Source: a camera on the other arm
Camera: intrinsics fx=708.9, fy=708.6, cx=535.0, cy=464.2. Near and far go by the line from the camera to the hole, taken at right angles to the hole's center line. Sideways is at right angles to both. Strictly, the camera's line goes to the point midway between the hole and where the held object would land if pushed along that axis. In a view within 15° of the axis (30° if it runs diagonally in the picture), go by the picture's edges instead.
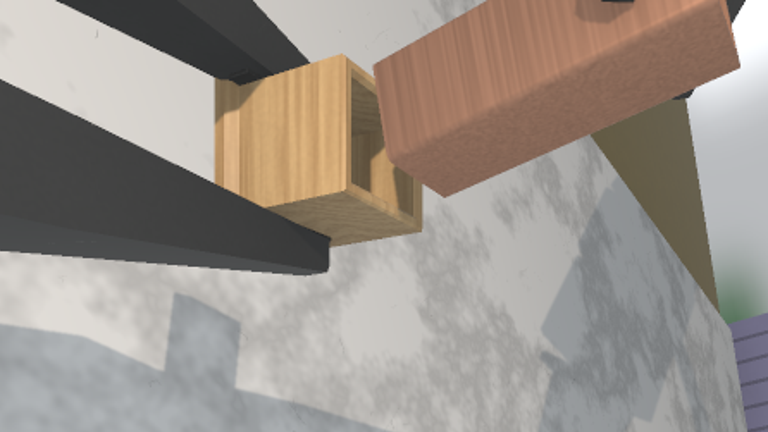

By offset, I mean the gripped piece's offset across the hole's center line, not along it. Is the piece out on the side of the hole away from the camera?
No
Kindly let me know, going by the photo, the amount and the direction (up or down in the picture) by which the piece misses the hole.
Up, 1.2 mm
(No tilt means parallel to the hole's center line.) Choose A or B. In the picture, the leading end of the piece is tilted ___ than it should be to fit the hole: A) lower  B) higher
A
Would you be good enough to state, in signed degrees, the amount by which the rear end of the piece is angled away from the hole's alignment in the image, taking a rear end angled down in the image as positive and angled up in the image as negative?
-10°
